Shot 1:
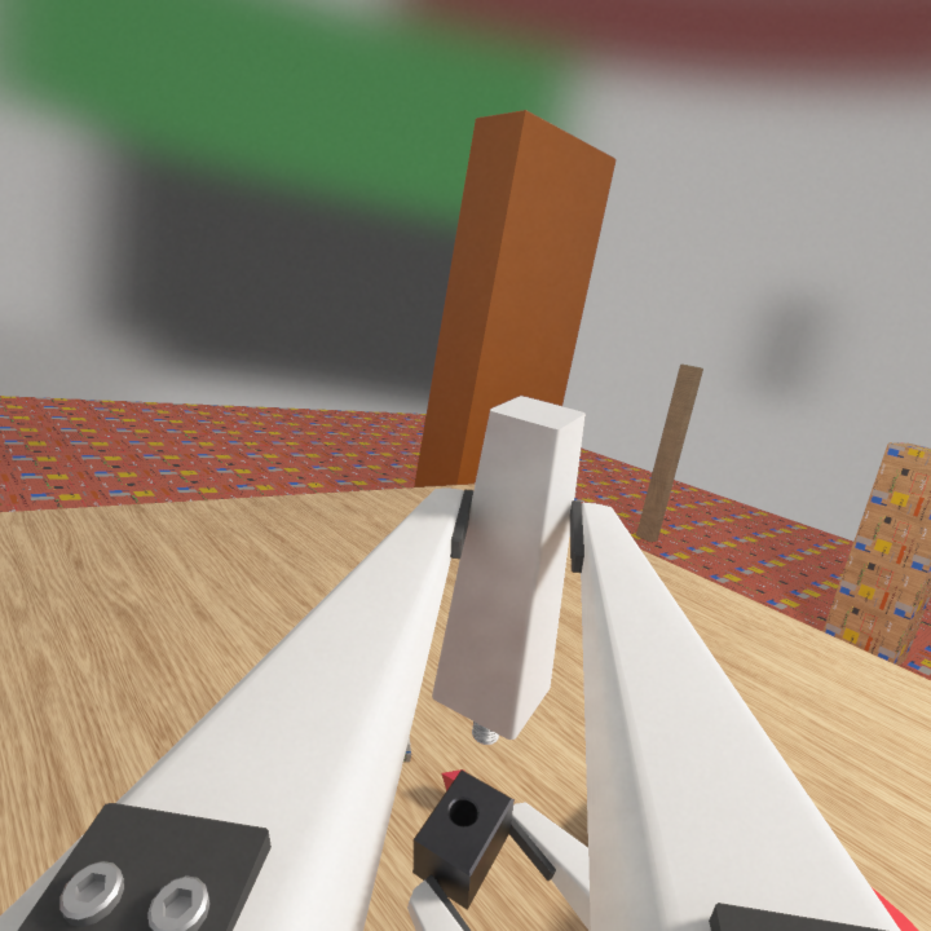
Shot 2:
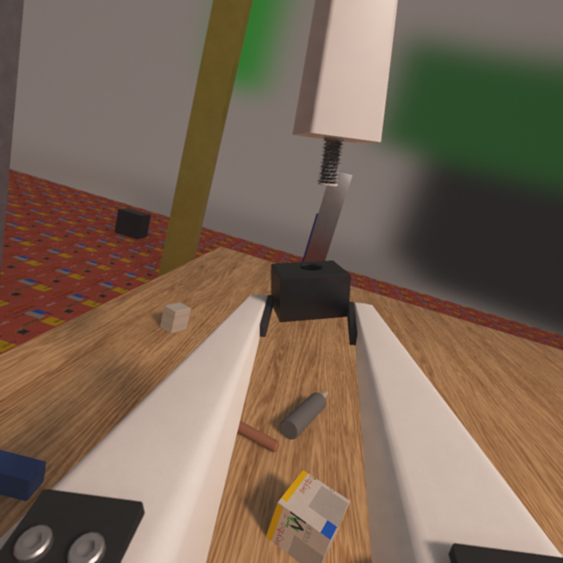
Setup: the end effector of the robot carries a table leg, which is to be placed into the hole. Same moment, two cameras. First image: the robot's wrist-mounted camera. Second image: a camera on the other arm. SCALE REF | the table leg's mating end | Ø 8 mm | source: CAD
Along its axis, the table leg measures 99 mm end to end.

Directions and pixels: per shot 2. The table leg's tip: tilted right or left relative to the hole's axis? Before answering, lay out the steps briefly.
Tip at (327, 185)
50 mm back along its center line: (349, 29)
If it were straight, that would be at (333, 27)
The difference has a component of 16.1 px right
At about 3.08 px/mm, that's 16.1 / 3.08 = 5.2 mm
Its rear end leans asin(5.2 / 50) = 6° that way, so its tip points left
Answer: Left

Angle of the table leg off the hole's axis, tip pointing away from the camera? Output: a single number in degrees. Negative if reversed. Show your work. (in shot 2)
If it were straight, the table leg would be seen about 86° from end-on
It's seen about 87° from end-on
Its rear end leans 87 - 86 = 1° farther from the camera, so its tip points closer to the camera
Answer: -1

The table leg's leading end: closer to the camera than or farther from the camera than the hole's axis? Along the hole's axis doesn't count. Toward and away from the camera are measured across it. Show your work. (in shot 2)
Shot 2: tip at (327, 185), hole at (311, 266)
Shot 1: tip at (485, 734), hole at (463, 811)
Let g be the gap along the axis, d the offset away from shot 2's camera, and s the offset to the right in shot 2
s ≈ 5.0 mm
In shot 2 it looks 30.5 mm out along the axis: 0.96 g + 0.29 d = 30.5
In shot 1 it looks 4.6 mm across the axis (right is positive): -0.71 d + 0.7 s = 4.6
Solving: g = 32.2 mm, d = -1.5 mm
Answer: Closer

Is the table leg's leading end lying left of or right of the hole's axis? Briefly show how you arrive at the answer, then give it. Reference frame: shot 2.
Tip at (327, 185), hole at (311, 266)
Gap along the axis ≈ 32.3 mm
Pushed straight in, it lands at (323, 268)
Its miss has a component of 12.6 px right
Scale that way ≈ 2.5 px/mm
Offset = 12.6 / 2.5 = 5.0 mm
Answer: Right
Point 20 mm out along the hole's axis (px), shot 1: (466, 769)
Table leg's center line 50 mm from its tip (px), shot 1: (509, 589)
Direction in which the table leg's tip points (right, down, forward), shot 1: [-0.11, 0.92, 0.38]
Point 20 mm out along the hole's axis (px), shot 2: (312, 217)
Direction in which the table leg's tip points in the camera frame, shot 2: [-0.11, 0.94, 0.32]
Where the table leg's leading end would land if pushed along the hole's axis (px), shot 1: (478, 805)
